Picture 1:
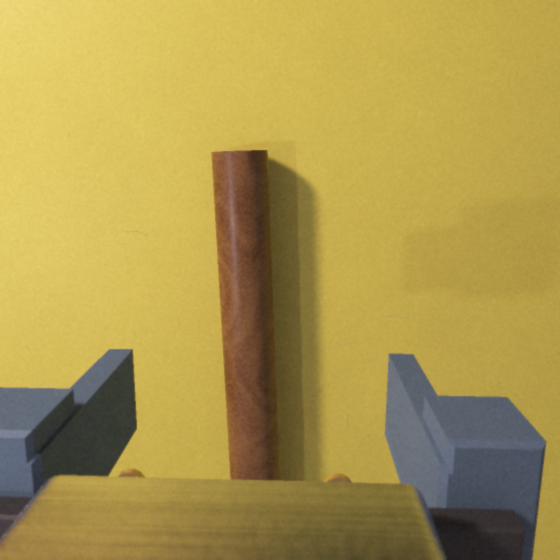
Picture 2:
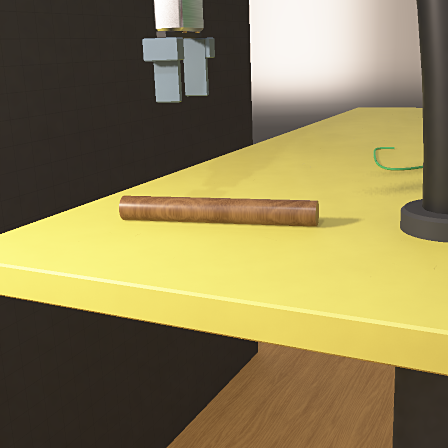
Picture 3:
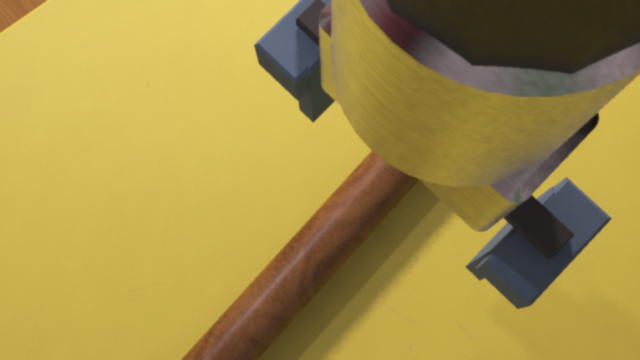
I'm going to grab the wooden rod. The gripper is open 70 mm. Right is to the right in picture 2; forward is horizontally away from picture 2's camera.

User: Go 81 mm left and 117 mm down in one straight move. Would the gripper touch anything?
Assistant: No
